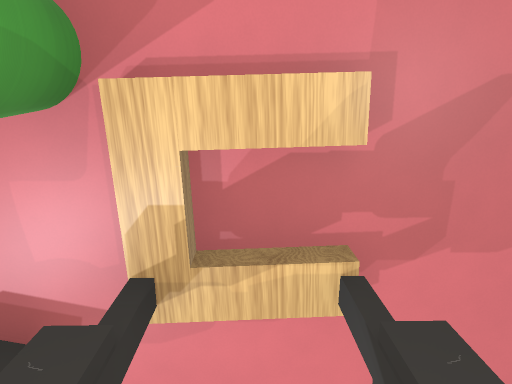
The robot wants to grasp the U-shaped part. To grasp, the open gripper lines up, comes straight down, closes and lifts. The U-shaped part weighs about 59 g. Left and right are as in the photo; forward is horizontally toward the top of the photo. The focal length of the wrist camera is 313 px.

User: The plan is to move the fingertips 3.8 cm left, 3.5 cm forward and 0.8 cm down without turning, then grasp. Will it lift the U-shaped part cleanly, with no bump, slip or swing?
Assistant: Yes
